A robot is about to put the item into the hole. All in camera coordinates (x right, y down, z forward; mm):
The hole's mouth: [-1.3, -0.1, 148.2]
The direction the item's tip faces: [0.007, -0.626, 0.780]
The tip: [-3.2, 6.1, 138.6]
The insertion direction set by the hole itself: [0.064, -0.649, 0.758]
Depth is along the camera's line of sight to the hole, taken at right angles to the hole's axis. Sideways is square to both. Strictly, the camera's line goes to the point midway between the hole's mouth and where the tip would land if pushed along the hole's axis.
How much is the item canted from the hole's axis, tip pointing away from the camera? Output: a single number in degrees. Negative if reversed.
2
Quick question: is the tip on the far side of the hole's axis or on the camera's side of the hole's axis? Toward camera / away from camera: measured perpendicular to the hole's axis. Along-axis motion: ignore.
Camera's side
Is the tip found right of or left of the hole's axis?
Left
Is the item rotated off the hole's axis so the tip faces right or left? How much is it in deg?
Left, 3°
